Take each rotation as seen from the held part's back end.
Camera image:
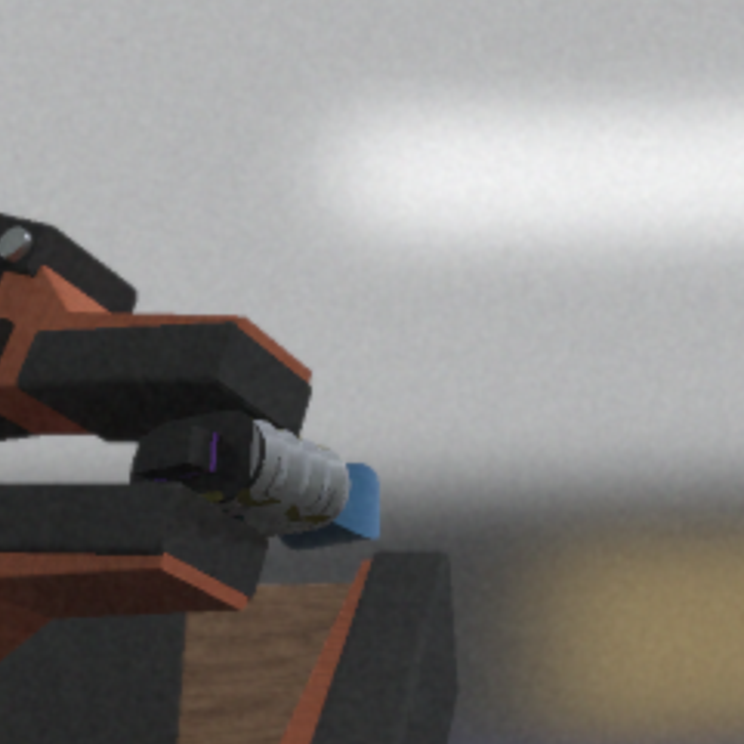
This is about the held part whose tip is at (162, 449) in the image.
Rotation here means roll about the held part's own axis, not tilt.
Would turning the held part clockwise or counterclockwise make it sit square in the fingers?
Counterclockwise
